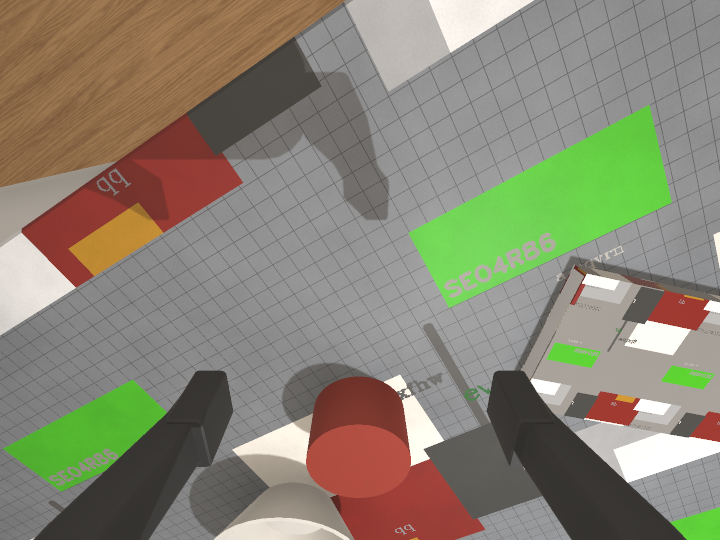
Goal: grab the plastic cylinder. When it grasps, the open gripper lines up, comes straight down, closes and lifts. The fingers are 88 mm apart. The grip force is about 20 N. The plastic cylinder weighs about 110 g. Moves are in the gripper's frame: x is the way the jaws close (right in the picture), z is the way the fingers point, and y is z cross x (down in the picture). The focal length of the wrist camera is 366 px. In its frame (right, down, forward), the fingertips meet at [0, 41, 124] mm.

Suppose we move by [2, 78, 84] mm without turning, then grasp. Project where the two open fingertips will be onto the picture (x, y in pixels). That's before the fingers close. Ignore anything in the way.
[293, 393] and [431, 393]

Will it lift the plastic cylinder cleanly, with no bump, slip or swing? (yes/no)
no

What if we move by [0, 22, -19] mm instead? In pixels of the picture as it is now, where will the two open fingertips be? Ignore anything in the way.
[221, 488] and [498, 488]

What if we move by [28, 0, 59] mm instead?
[326, 305] and [507, 305]

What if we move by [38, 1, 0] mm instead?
[341, 394] and [599, 394]

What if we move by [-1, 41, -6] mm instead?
[239, 489] and [476, 489]
